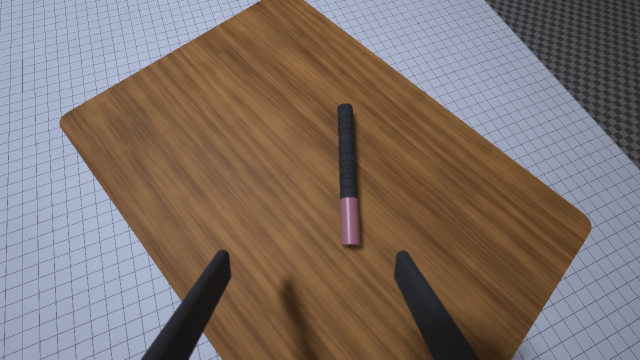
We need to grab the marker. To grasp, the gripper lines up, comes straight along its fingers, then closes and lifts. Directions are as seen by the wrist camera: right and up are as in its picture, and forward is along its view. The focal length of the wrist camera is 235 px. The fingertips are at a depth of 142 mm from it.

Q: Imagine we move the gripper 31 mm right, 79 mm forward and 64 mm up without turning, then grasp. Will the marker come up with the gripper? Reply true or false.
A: true

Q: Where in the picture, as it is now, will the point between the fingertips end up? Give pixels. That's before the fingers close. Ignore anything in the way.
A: [348, 166]

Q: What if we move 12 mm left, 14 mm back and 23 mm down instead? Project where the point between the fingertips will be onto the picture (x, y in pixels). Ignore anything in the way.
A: [289, 315]

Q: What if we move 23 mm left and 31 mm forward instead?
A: [283, 249]
